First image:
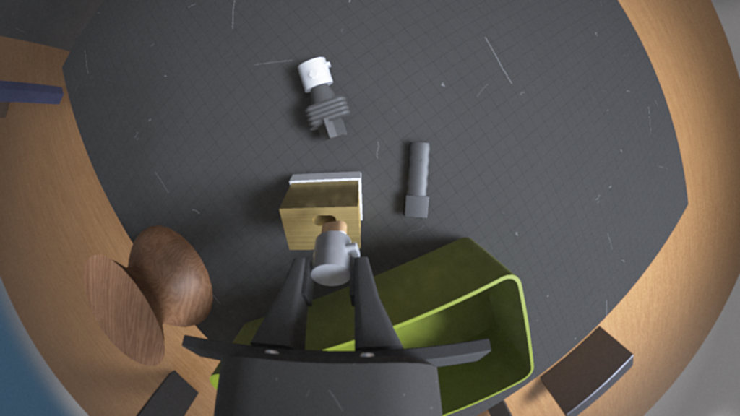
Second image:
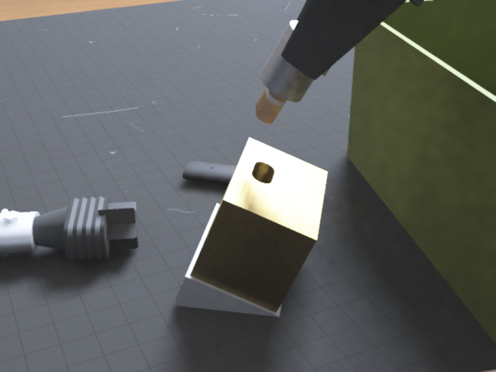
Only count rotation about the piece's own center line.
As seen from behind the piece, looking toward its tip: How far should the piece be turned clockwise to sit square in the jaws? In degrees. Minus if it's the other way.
10.4
